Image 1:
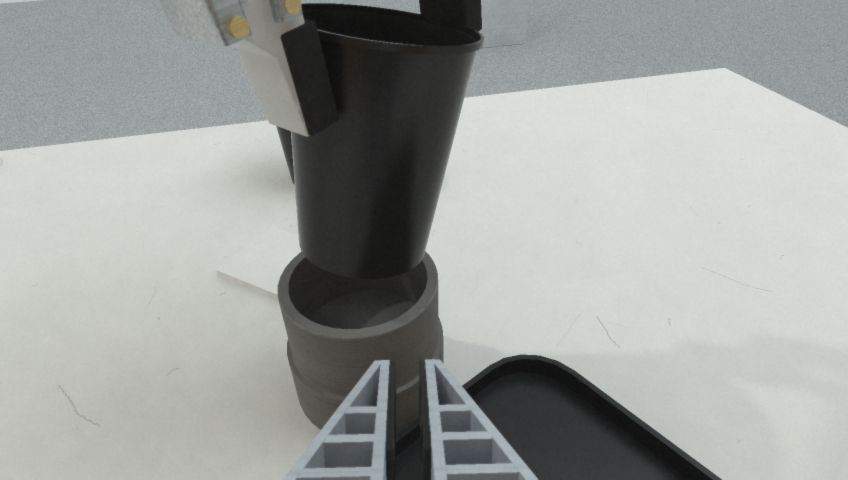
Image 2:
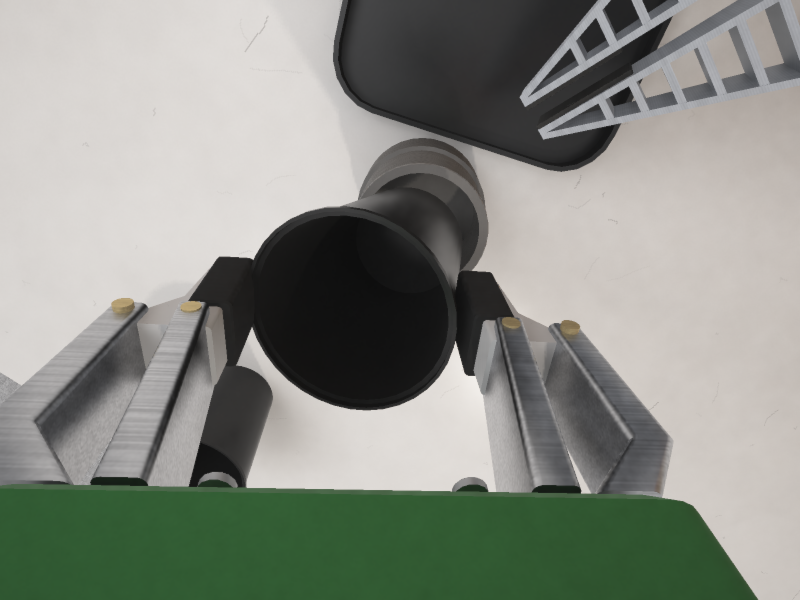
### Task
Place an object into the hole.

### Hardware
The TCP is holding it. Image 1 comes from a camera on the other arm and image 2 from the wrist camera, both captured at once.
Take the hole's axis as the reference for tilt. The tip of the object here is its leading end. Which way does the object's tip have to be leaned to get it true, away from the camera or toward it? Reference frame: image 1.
Away
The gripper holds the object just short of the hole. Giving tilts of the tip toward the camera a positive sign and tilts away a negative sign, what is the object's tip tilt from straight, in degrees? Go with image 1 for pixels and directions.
+5°
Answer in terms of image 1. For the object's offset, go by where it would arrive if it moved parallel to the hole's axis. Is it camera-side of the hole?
No.
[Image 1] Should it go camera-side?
Yes.
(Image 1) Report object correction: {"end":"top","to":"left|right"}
{"end":"top","to":"left"}
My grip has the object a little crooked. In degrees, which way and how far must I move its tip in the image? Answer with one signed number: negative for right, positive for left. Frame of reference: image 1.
-10°
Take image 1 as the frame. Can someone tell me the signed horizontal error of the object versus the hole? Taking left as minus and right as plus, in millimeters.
+3 mm
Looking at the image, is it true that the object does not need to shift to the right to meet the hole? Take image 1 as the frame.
Yes
